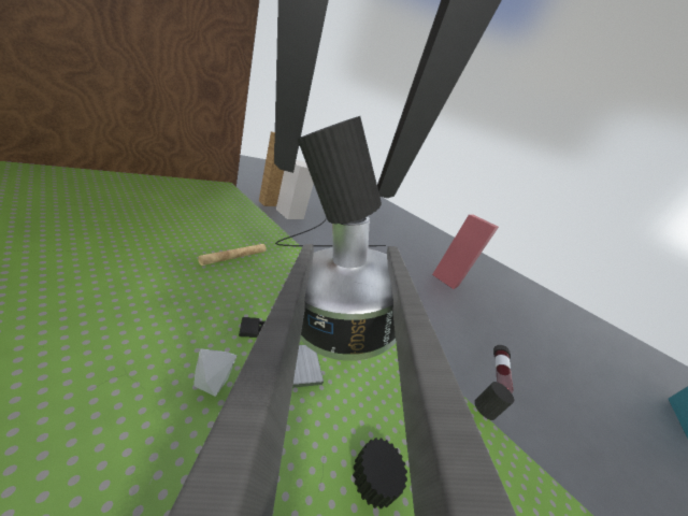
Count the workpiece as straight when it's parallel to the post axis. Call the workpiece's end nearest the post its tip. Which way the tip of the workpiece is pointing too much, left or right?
It points too much to the right.

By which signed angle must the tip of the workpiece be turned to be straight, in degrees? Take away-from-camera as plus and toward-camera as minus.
-3°

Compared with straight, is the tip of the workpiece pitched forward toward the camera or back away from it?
The tip is pitched back away from the camera.

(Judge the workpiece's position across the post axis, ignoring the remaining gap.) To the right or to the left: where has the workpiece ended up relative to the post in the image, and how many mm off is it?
To the right, 1 mm

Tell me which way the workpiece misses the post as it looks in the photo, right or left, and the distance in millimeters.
Right, 1 millimeter

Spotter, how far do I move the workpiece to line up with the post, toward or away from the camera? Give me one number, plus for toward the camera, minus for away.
-4 mm
